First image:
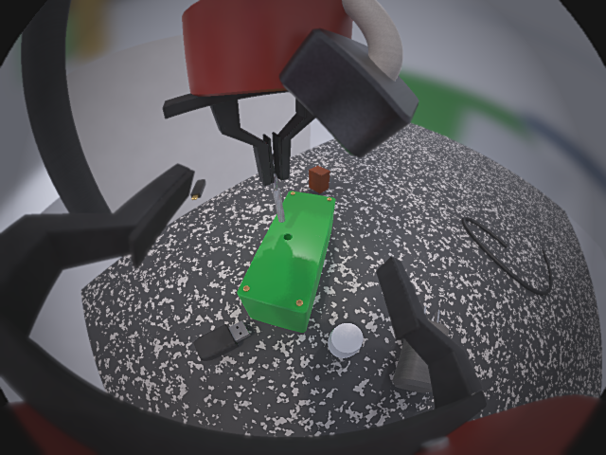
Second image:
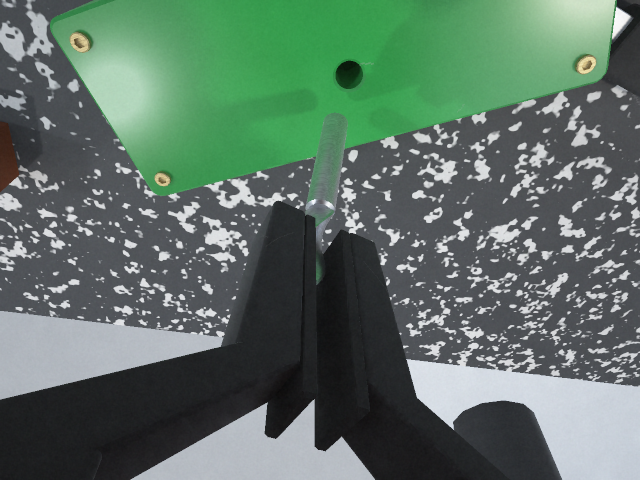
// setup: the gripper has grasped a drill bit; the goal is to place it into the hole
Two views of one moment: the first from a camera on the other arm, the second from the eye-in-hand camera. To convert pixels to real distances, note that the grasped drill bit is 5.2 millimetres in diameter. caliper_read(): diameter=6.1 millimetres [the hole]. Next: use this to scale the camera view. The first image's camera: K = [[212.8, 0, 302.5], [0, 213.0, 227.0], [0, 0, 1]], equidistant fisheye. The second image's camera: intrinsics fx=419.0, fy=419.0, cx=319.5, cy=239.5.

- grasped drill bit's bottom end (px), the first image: [282, 221]
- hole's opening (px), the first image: [287, 236]
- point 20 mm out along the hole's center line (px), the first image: [286, 216]
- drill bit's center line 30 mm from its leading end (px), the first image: [274, 182]
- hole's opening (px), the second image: [349, 76]
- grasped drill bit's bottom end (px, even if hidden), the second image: [335, 121]
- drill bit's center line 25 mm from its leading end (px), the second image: [320, 209]
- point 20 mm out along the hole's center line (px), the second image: [355, 111]
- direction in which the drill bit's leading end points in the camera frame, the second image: [0.13, -0.79, 0.60]
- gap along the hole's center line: 9.9 mm
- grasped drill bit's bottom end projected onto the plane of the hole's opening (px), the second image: [334, 104]
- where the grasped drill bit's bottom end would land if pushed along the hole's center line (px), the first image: [283, 230]

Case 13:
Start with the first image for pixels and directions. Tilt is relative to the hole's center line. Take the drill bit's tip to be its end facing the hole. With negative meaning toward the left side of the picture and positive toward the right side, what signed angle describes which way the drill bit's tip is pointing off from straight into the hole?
+6°

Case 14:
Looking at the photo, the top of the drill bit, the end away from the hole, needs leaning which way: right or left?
right

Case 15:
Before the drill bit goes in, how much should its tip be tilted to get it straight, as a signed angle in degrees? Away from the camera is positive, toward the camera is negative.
+14°

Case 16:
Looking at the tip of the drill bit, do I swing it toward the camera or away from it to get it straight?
Away

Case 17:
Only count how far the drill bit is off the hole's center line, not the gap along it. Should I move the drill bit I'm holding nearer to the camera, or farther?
I should move it nearer.

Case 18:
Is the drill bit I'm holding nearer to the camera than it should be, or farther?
It's farther than it should be.
